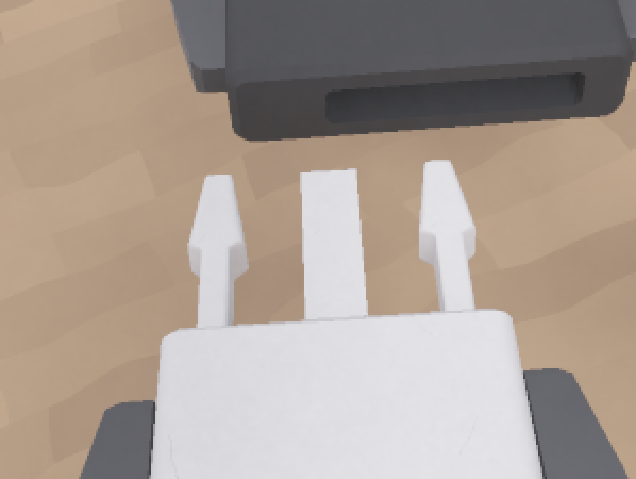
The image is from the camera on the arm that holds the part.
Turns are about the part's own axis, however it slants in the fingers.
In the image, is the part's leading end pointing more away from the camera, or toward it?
away
